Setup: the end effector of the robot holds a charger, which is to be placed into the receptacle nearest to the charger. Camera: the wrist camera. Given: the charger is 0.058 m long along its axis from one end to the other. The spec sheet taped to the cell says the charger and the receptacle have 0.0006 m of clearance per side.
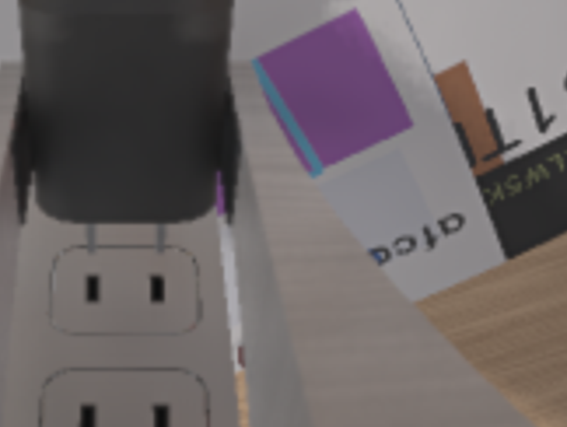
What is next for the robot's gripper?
It's lined up and straight, so push it straight in.
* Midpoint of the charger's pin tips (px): (126, 243)
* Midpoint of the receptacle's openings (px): (124, 288)
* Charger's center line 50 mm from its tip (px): (126, 6)
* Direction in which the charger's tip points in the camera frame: [0.00, 0.79, 0.61]
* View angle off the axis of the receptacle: 41°
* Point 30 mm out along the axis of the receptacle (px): (124, 174)
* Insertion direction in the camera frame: [0.00, 0.79, 0.61]
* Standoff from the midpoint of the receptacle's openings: 12.7 mm
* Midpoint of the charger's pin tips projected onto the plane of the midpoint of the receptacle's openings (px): (126, 288)
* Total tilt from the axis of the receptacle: 0°
